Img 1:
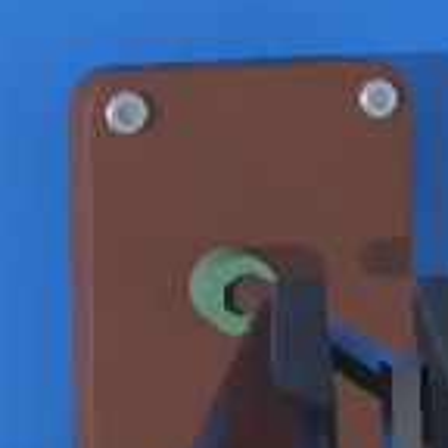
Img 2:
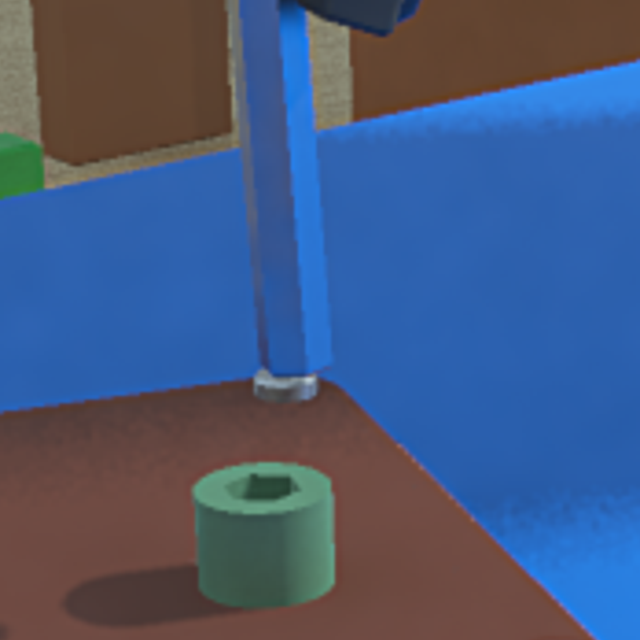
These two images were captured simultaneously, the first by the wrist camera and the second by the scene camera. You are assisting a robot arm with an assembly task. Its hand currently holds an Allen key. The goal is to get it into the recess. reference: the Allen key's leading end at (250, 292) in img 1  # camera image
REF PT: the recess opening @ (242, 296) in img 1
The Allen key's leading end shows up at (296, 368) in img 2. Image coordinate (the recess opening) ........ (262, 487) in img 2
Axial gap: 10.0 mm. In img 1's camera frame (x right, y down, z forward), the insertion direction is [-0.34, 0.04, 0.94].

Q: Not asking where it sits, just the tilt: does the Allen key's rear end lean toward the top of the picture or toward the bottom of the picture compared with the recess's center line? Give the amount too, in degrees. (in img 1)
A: 0°
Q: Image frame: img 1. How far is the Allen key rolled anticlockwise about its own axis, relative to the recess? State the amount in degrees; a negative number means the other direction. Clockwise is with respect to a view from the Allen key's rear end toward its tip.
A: 1
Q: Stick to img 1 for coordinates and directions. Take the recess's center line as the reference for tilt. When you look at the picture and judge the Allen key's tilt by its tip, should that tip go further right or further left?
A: The tip should go further right.
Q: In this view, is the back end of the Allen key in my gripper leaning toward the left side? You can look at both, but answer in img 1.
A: No
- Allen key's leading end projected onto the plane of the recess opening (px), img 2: (301, 497)
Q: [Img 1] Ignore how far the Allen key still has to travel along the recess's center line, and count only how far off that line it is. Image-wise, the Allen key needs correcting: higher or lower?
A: Lower
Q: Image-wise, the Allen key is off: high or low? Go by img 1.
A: High
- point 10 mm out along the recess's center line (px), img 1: (267, 313)
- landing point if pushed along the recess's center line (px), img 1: (226, 275)
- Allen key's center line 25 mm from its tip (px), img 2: (268, 21)
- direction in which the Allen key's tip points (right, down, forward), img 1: [-0.37, 0.04, 0.93]
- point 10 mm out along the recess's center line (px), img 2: (256, 359)
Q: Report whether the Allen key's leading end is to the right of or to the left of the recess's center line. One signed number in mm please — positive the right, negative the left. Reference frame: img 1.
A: -2
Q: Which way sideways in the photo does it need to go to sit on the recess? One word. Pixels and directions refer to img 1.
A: right
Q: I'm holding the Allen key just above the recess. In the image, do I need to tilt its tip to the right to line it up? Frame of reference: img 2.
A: No
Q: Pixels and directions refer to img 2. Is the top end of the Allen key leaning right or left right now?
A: Left
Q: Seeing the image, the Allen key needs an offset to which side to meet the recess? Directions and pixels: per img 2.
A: The left
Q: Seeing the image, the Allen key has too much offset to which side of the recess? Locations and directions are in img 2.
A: The right
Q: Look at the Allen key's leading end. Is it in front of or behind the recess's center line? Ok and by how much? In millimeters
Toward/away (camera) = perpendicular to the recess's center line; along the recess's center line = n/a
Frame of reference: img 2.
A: in front, 2 mm
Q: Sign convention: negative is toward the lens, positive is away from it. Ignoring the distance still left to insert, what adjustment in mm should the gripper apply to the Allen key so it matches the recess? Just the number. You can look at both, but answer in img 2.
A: 2
